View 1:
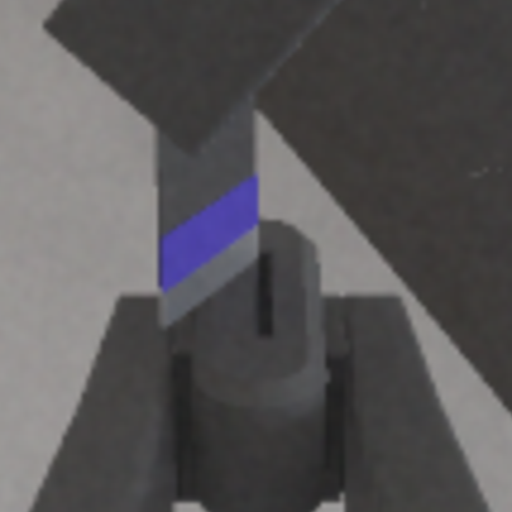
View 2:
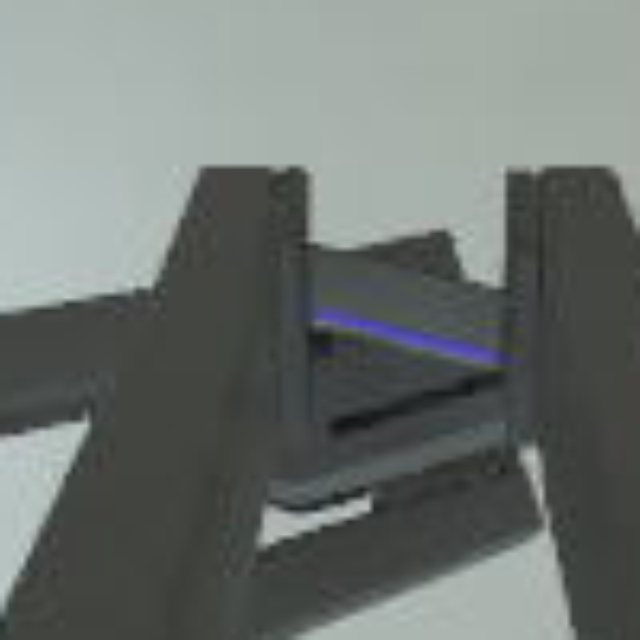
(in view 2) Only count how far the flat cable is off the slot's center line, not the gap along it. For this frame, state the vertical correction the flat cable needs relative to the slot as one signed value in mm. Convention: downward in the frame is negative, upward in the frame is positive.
-5.2 mm

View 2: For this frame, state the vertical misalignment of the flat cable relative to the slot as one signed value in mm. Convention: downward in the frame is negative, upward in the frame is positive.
+5.2 mm

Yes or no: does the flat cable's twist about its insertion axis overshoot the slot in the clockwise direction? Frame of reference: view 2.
Yes

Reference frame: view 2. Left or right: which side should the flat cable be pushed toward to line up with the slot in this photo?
right

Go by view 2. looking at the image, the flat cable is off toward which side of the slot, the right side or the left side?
the left side

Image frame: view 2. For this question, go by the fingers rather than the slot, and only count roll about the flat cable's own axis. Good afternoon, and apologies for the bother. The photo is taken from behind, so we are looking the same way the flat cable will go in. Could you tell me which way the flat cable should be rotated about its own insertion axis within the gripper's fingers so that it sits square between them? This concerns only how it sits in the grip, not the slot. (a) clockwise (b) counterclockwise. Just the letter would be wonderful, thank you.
b

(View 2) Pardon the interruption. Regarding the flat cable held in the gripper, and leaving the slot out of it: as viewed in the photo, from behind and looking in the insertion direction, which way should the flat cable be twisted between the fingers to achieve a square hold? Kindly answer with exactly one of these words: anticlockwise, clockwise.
anticlockwise
